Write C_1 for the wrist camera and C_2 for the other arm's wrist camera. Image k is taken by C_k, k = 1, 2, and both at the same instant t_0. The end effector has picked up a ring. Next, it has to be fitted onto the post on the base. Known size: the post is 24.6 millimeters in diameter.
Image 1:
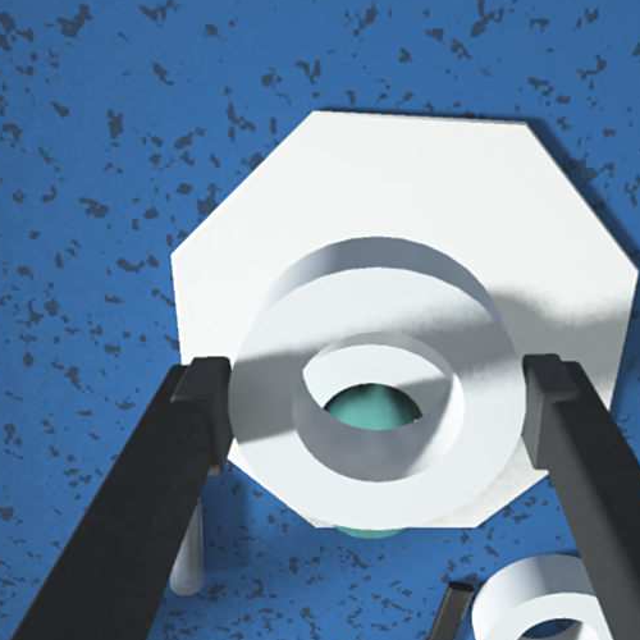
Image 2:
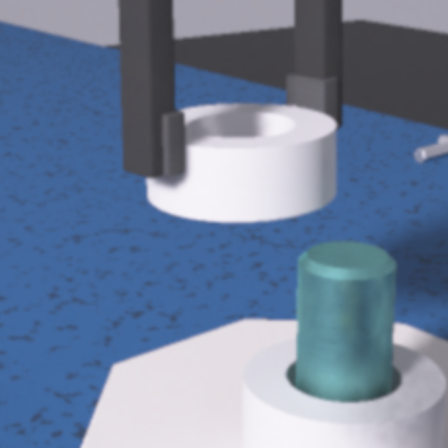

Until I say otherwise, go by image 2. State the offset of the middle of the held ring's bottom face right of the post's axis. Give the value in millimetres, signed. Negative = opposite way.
-27.8

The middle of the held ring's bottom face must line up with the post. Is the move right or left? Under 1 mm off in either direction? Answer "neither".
right

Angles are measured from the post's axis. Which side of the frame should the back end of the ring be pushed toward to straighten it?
Right

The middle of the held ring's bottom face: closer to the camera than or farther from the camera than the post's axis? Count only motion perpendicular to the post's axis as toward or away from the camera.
farther
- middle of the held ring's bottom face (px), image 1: x=378, y=364
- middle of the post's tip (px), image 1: x=373, y=502
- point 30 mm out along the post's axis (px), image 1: x=377, y=596
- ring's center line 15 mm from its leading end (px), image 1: x=378, y=400
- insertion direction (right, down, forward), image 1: [-0.07, -0.47, 0.88]
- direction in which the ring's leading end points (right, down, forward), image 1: [-0.05, -0.46, 0.89]
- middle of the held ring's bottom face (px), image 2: x=242, y=192
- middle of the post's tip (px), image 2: x=347, y=254
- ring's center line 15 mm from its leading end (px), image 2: x=241, y=138
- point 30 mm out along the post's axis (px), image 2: x=350, y=137
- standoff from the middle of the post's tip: 7.4 mm
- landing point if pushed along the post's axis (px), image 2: x=241, y=218
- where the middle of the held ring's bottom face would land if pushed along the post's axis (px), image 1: x=377, y=349
